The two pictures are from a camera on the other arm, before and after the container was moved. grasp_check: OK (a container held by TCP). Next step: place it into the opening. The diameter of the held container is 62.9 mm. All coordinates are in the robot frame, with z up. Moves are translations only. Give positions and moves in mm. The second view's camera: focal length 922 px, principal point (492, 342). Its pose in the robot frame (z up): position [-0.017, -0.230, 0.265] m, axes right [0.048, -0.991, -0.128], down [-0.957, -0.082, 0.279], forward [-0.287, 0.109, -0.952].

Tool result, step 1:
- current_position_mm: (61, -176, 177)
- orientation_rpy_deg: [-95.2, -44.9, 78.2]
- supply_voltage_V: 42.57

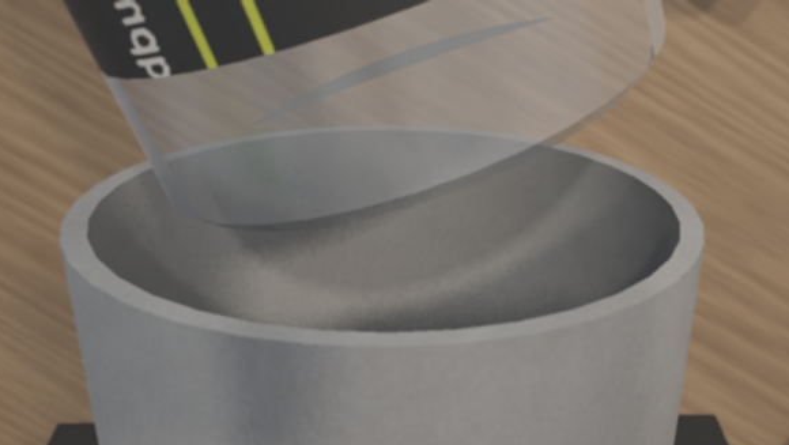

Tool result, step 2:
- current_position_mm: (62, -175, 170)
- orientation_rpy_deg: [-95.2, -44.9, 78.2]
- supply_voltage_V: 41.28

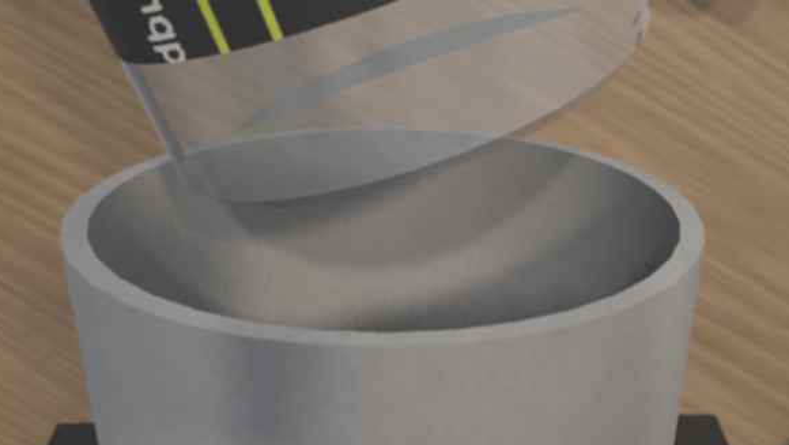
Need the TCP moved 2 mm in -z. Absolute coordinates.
(62, -175, 168)
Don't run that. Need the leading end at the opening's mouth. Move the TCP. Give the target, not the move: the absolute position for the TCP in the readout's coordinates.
(49, -174, 178)
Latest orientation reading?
[-95.2, -44.9, 78.2]
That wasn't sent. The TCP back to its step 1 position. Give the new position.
(61, -176, 177)
